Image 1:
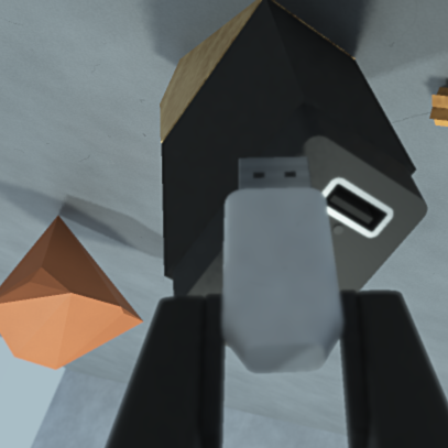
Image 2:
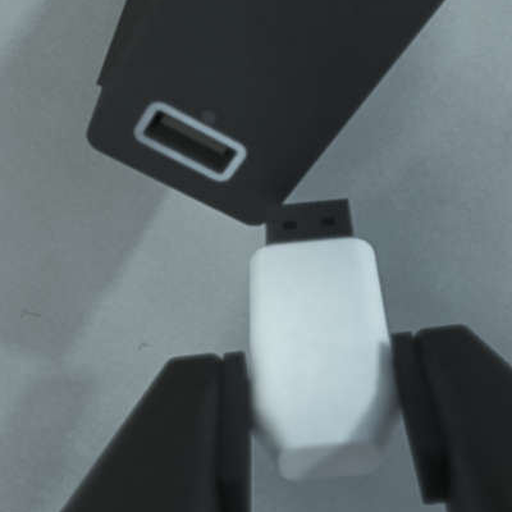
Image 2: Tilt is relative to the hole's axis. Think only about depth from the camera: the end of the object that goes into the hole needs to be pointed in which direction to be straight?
Toward the camera
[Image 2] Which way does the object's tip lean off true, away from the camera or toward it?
Away
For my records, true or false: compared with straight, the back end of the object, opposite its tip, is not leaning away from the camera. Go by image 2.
True
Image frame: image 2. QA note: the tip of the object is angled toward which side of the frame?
Left
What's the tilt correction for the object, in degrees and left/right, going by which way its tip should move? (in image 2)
3.8° right
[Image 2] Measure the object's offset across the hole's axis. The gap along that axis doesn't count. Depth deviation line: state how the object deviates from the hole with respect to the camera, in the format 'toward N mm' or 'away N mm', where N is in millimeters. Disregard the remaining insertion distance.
away 7.4 mm
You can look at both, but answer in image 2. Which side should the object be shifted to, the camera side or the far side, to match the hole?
The camera side, 7.4 mm.
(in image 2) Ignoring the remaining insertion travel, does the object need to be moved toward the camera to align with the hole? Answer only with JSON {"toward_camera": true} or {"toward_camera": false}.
{"toward_camera": true}
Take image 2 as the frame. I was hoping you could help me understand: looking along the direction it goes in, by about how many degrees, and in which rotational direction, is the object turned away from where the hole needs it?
37.0° counterclockwise
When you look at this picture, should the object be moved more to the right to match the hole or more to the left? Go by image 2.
left
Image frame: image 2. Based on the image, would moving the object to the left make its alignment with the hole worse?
No
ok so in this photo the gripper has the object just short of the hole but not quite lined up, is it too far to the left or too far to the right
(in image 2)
too far to the right
